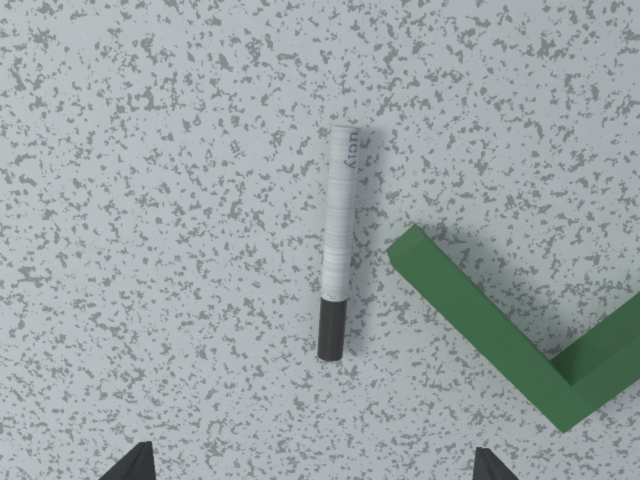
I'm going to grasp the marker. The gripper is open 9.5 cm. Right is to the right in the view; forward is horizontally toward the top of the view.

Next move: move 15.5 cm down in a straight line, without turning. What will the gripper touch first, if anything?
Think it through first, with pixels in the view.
Path of the gripper's tip: (313, 463) to (321, 274)
Height above the table: 16.1 cm to 0.6 cm
After 13.3 cm, a finger hits the L-shaped piece at (409, 283).
Answer: The L-shaped piece
